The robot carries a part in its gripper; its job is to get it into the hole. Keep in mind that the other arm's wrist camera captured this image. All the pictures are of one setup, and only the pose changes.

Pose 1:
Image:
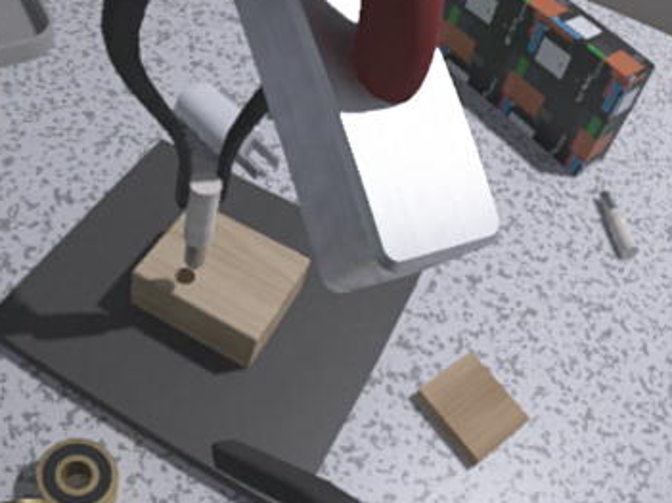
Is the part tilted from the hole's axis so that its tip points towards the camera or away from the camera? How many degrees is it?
0.0°
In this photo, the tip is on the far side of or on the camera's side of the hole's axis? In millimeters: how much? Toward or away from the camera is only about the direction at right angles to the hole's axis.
3 mm to the camera's side
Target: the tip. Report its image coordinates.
(193, 263)

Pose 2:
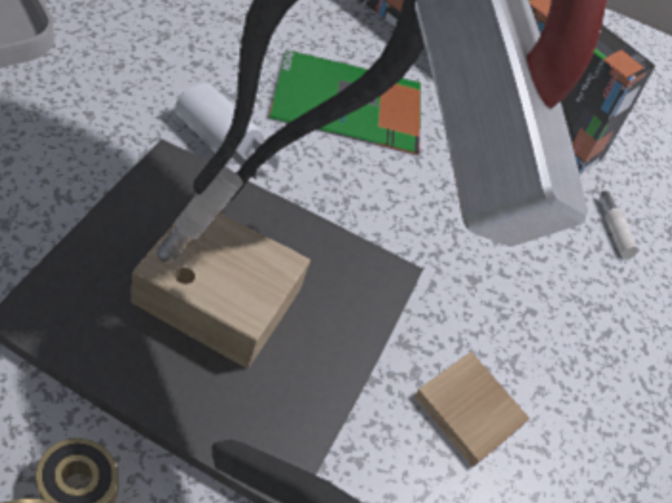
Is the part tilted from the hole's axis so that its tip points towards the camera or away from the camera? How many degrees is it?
16.8° towards
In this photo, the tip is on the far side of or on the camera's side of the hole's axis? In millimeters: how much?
1 mm to the far side
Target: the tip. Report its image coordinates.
(163, 257)

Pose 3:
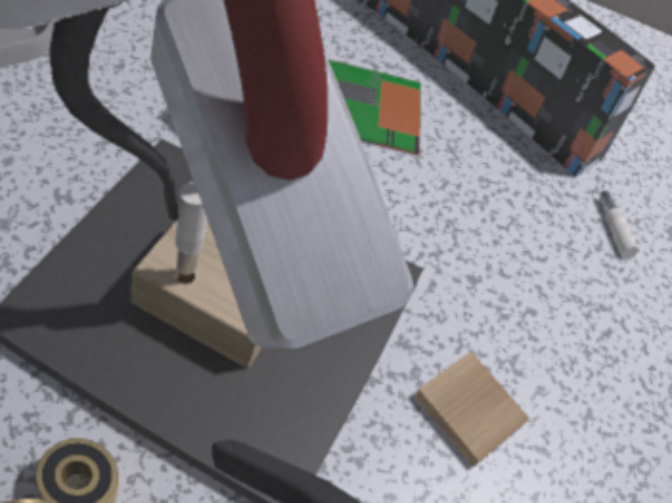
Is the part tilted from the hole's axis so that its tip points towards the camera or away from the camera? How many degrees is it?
0.4° away
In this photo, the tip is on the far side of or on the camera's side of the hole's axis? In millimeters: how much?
0 mm
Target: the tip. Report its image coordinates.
(185, 269)

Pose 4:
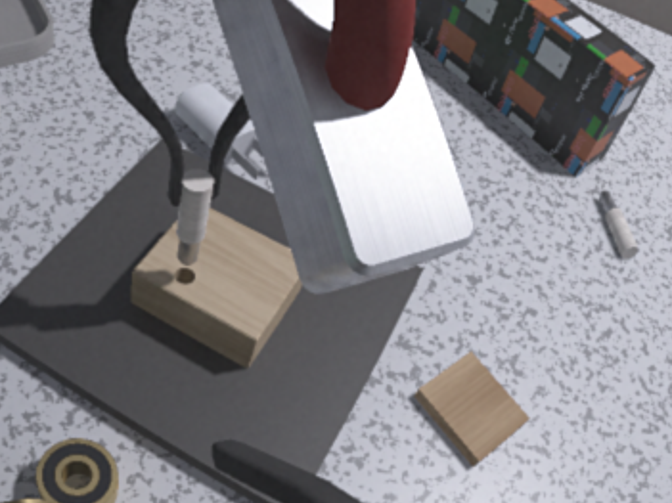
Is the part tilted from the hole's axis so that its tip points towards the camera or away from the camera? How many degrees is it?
0.0°
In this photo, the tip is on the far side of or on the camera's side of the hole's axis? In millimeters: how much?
0 mm
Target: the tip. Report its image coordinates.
(187, 259)

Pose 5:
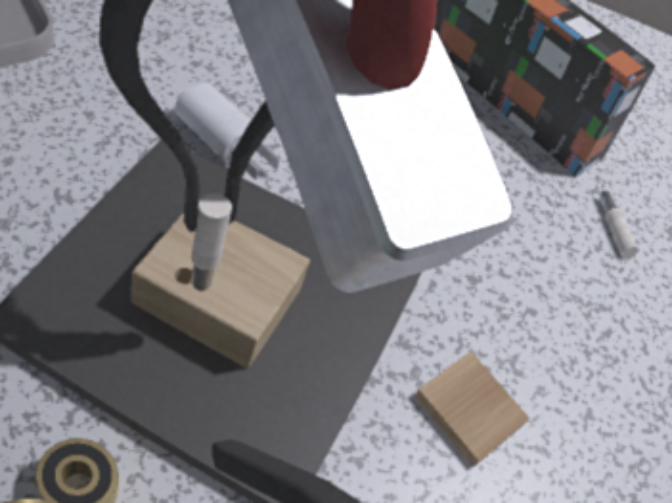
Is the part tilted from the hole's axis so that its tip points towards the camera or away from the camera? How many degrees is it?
0.3° towards
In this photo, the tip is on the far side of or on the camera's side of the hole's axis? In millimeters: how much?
11 mm to the camera's side
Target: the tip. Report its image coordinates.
(200, 284)

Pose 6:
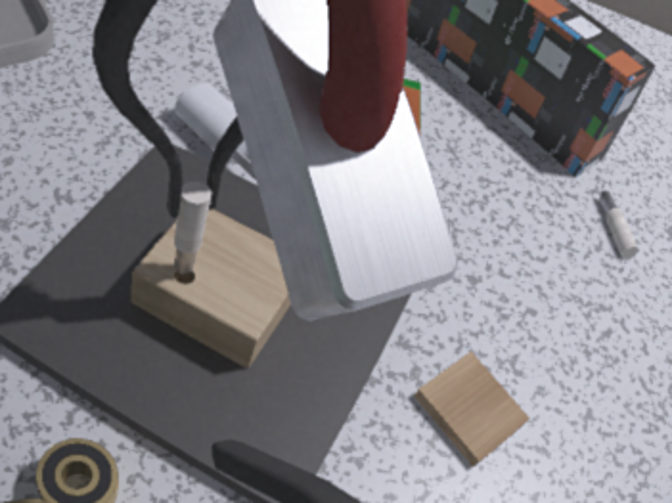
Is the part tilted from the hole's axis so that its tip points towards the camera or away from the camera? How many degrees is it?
0.5° towards
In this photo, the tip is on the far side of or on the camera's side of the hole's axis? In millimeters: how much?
2 mm to the far side
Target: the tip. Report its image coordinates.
(183, 268)

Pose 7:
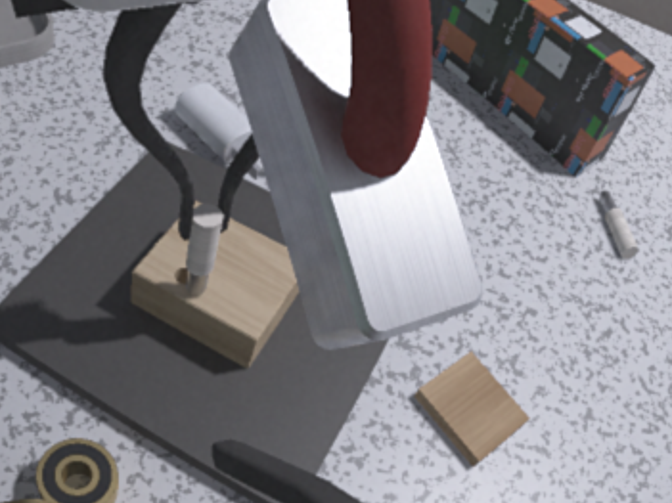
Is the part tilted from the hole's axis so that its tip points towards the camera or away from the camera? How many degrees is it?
0.0°
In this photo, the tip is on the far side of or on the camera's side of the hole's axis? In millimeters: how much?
5 mm to the camera's side
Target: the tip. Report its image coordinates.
(195, 289)

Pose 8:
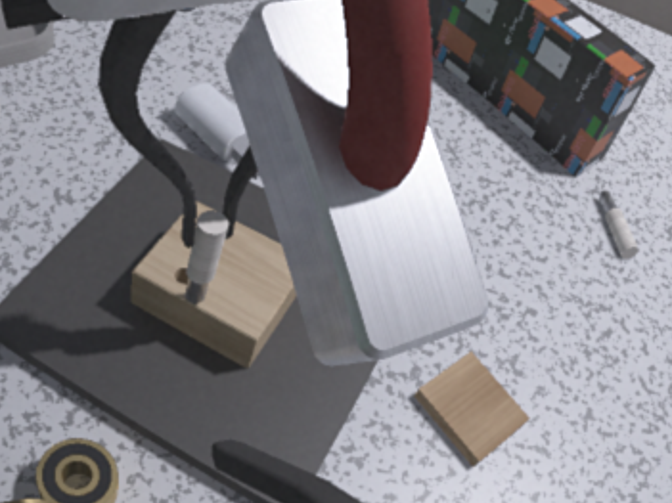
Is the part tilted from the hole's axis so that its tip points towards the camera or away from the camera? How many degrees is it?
1.3° towards
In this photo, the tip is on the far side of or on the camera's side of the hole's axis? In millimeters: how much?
10 mm to the camera's side
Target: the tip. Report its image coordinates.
(194, 297)
